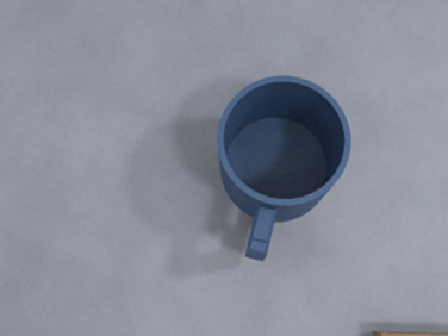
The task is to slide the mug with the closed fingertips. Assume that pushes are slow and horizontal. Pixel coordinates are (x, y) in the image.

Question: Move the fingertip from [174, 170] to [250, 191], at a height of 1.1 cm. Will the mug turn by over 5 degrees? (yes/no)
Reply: yes
